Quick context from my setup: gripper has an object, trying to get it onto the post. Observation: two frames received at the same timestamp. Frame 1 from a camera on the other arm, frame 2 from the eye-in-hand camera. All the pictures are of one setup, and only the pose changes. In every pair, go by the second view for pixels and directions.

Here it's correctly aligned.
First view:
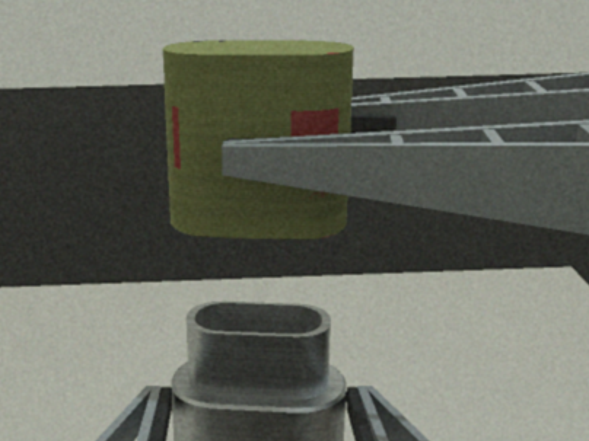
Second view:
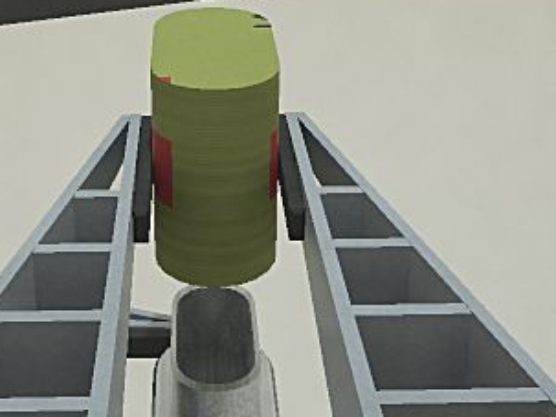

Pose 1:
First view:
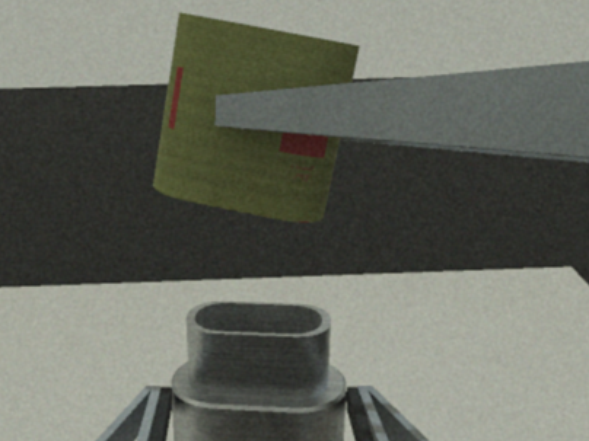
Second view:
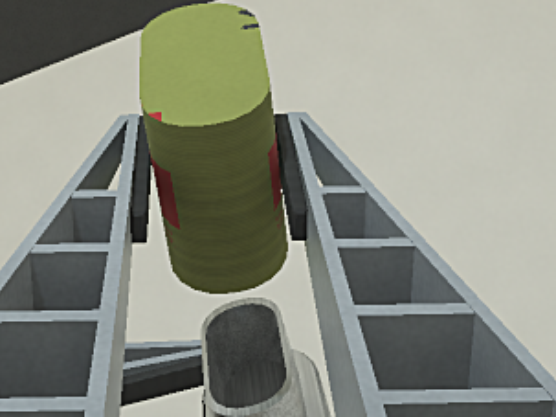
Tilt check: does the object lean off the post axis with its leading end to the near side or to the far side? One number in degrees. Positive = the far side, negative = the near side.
11
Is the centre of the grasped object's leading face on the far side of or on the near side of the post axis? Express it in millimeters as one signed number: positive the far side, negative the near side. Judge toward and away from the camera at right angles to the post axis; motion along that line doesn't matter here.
3.6
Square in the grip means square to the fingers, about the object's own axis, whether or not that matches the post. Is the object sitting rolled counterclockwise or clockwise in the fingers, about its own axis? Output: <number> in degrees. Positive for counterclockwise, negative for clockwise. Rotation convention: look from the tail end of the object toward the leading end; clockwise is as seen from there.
2
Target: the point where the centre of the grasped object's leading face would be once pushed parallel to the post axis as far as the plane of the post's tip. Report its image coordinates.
[259, 332]

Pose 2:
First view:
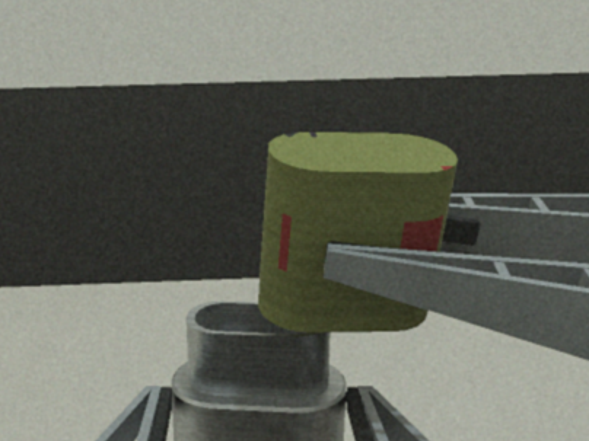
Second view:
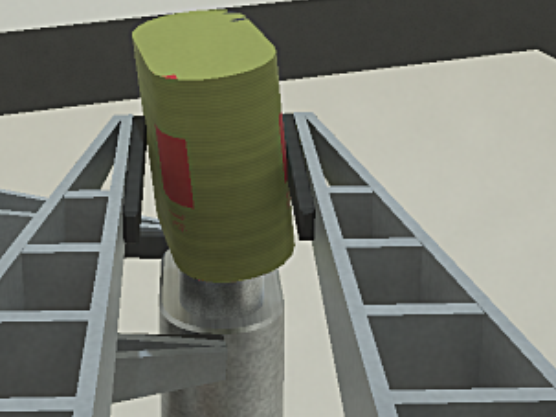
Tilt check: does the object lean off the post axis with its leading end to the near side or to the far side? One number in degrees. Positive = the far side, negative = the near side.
4
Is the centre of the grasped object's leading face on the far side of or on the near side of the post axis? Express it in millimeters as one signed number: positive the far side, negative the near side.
-15.7
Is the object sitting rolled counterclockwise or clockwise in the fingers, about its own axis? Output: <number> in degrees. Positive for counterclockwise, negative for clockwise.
12
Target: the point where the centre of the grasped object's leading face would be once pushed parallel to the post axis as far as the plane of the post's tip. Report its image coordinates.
[222, 246]

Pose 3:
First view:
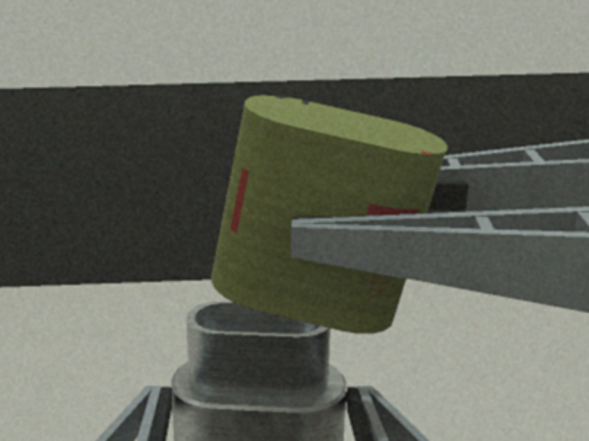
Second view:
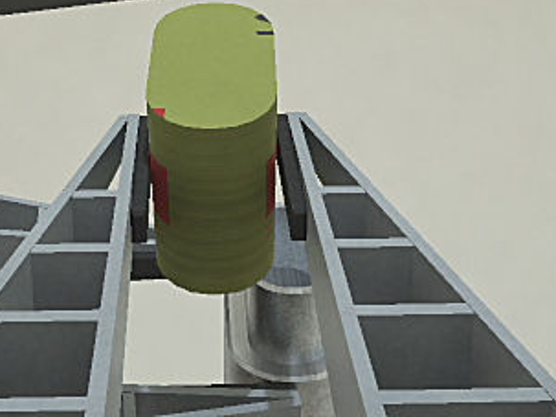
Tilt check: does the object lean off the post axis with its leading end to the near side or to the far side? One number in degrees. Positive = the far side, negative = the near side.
12
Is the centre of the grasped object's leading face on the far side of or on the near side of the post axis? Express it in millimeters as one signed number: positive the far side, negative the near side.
-9.5
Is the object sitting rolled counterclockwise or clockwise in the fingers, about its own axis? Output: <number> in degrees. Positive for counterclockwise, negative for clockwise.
-3
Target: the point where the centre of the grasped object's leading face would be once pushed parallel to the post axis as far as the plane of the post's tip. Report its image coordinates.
[216, 275]

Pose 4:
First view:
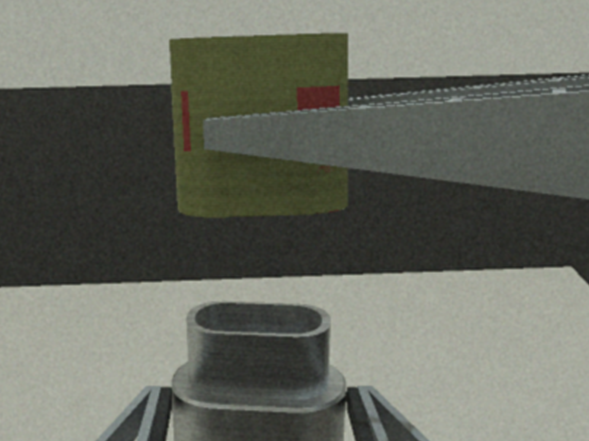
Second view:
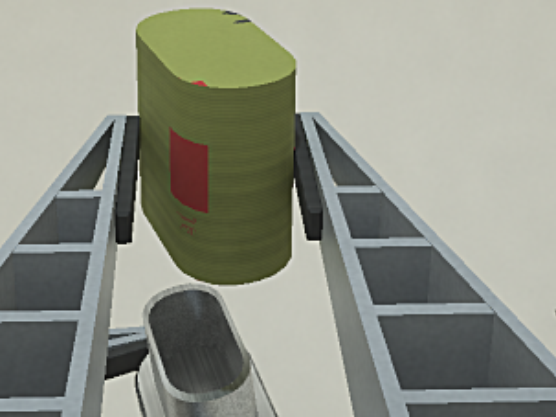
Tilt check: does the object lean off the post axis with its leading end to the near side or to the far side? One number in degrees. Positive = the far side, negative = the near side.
-3
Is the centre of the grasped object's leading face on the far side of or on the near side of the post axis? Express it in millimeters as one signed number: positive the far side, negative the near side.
0.6
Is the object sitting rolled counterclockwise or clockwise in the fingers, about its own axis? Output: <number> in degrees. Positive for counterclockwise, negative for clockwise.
20
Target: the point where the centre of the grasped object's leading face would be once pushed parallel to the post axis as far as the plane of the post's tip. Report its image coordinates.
[228, 329]
